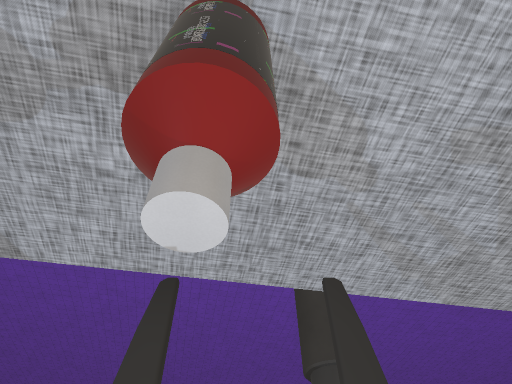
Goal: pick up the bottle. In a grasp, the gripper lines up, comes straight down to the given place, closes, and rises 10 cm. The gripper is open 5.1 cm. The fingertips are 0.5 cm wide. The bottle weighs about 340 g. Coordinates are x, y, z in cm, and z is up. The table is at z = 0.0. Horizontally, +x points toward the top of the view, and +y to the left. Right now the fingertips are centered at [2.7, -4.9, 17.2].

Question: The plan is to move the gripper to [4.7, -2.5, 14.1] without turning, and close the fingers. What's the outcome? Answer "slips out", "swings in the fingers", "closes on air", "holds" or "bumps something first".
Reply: holds

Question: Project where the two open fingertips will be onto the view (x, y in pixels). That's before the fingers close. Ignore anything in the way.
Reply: [122, 182] and [255, 183]

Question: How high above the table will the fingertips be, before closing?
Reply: 14.1 cm

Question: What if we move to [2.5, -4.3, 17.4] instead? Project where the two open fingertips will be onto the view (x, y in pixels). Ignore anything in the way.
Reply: [161, 288] and [304, 287]

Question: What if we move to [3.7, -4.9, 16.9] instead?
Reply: [176, 257] and [324, 256]
